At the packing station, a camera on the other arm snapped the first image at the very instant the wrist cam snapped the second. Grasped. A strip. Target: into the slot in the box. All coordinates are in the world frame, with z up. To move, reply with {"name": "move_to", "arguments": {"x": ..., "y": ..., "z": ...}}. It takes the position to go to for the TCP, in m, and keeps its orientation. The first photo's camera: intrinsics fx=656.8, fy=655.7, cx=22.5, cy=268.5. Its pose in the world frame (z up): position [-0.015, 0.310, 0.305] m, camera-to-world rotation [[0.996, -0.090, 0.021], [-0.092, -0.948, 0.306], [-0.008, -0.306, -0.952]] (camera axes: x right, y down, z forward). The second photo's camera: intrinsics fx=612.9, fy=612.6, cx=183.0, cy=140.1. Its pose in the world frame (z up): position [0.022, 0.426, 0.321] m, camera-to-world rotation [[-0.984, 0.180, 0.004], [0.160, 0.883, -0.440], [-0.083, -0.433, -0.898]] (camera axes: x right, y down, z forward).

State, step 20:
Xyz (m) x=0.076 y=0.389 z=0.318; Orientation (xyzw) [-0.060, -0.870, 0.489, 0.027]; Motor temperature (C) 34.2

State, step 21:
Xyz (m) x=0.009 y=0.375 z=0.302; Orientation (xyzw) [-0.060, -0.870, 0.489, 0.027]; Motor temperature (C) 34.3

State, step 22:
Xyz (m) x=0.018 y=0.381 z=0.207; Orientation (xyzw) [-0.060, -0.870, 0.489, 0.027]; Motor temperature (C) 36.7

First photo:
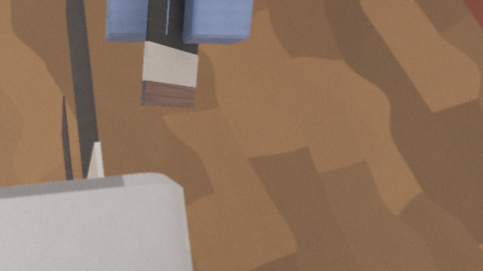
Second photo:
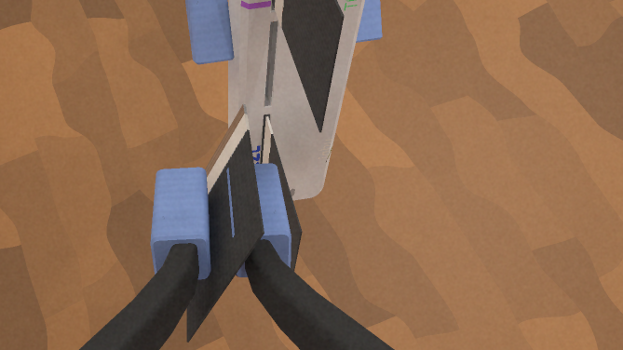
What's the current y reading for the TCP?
0.381 m
